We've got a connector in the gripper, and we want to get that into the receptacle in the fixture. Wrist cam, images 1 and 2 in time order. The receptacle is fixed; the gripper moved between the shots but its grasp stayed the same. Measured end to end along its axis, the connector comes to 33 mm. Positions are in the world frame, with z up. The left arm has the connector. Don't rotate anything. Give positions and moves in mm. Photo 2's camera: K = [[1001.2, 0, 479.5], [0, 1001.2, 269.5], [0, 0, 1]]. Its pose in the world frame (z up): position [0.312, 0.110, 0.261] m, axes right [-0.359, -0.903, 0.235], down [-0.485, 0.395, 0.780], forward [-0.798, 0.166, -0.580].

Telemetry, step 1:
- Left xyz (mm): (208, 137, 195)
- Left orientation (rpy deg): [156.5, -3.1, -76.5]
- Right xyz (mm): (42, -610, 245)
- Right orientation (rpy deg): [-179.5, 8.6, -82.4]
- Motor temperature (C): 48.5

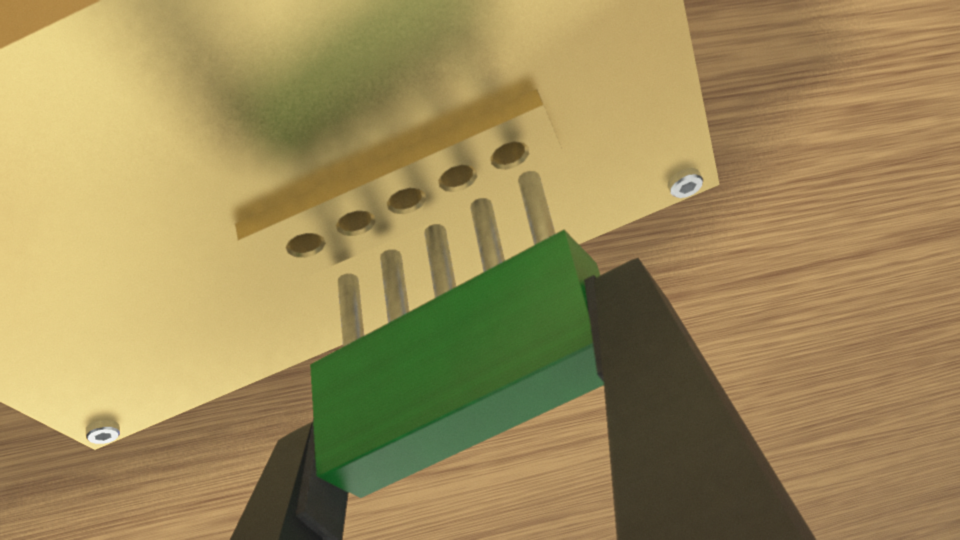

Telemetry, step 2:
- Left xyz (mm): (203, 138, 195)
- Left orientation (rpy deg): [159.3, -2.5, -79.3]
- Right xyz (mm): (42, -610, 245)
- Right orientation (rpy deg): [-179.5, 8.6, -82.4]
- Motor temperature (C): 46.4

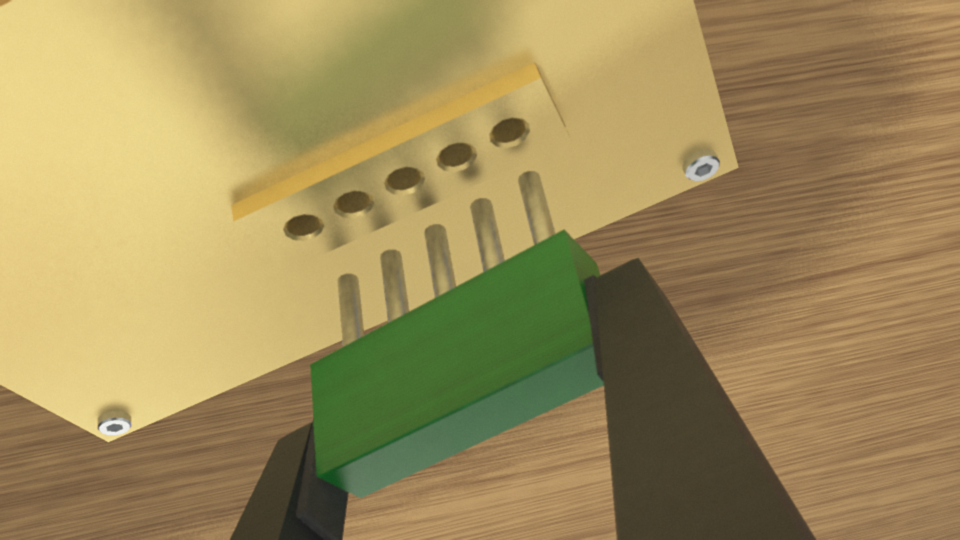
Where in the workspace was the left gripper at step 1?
(208, 137, 195)
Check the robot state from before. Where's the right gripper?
(42, -610, 245)
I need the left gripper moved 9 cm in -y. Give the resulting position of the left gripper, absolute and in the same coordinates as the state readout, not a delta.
(203, 48, 195)
